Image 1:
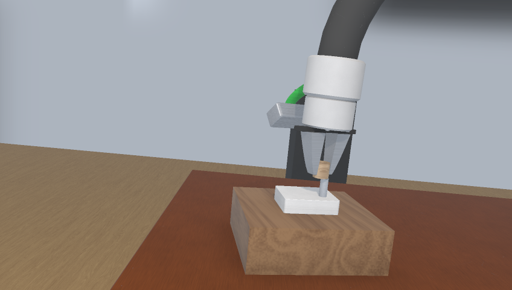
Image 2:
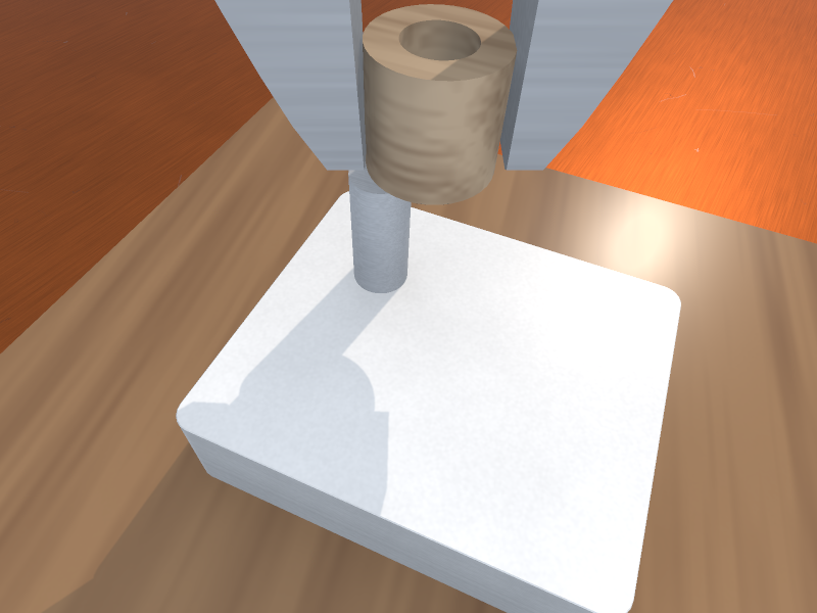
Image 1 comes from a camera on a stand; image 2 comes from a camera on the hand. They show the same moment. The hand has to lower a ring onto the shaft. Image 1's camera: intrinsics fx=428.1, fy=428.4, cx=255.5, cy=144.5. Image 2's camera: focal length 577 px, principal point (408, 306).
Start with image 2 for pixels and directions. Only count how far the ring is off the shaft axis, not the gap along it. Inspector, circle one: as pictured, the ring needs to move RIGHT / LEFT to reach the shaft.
Left
